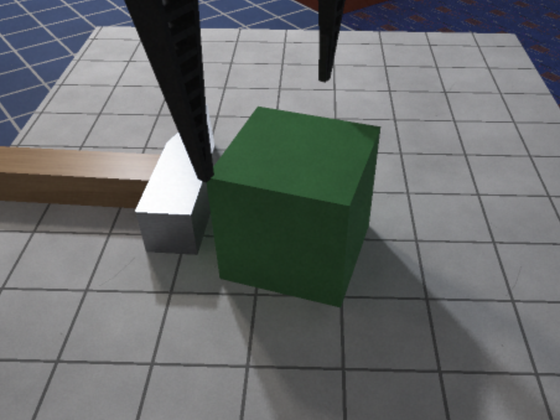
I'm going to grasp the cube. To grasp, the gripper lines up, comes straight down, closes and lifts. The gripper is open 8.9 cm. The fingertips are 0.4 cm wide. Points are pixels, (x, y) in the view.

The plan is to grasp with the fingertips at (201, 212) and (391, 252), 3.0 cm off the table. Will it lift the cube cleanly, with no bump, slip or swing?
Yes
